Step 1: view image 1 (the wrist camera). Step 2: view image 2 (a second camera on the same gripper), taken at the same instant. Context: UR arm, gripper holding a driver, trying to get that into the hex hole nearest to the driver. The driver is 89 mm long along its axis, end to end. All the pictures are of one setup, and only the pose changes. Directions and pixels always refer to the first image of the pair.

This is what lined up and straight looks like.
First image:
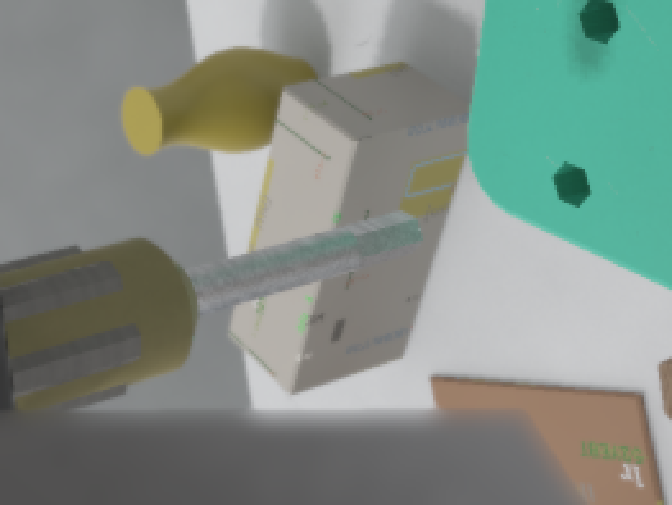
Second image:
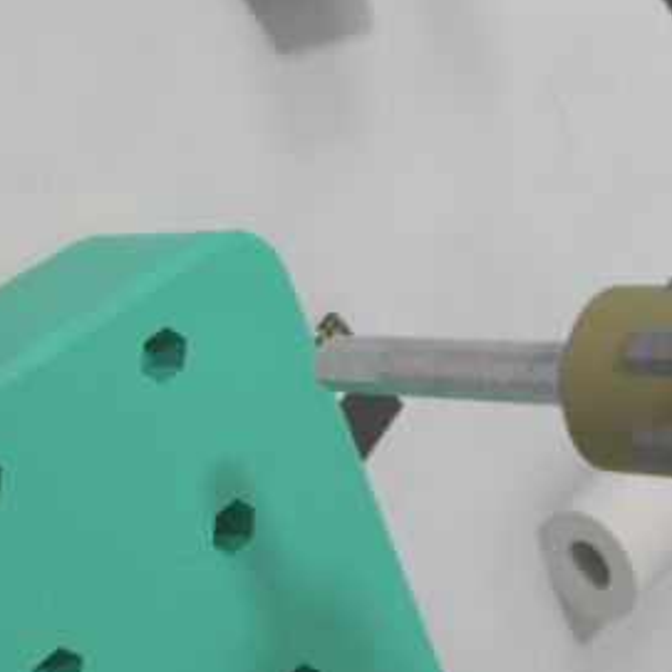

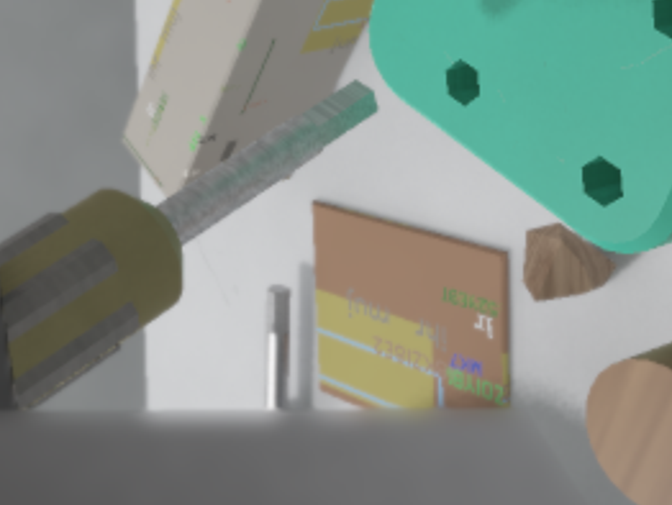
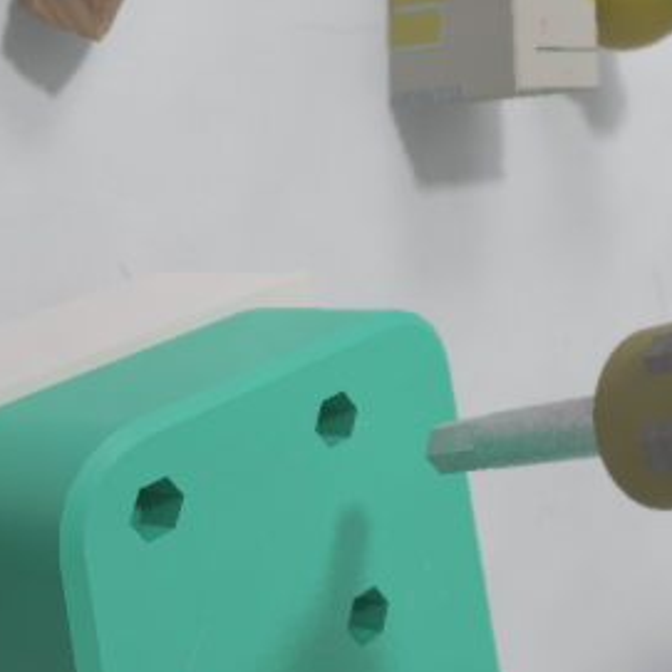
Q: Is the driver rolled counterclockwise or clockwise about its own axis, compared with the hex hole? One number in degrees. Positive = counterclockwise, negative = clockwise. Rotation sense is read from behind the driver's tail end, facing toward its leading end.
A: -4
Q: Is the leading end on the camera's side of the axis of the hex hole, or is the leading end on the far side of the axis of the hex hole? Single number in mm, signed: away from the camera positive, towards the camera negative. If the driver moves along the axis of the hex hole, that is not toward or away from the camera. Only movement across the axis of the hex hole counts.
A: -1.7
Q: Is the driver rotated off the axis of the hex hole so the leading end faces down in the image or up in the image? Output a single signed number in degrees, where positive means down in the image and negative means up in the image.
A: -16
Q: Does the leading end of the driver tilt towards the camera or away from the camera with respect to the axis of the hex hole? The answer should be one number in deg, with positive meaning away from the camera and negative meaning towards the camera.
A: 0

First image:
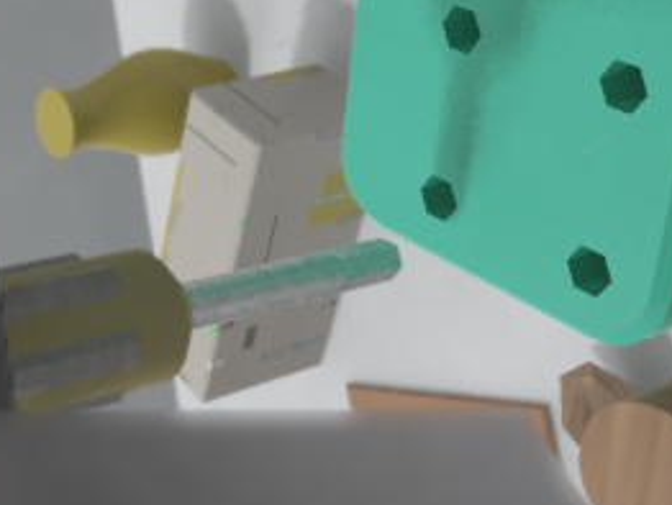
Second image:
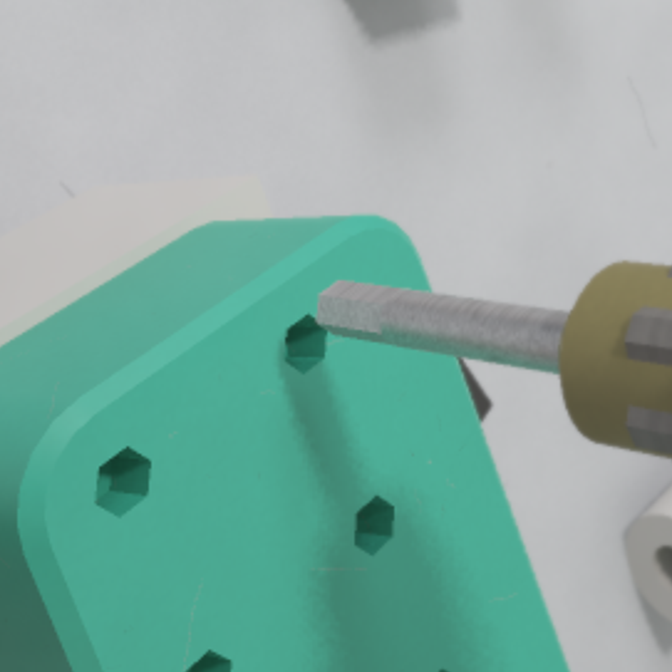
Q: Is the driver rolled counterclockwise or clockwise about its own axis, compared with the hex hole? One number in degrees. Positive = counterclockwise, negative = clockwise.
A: +2
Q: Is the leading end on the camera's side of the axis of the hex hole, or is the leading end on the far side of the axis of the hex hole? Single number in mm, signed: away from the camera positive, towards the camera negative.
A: +1.7
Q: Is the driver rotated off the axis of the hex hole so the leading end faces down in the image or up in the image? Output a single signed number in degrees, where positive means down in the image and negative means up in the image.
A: +2
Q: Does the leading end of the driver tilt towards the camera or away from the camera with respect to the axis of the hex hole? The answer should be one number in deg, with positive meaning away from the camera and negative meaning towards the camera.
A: +5
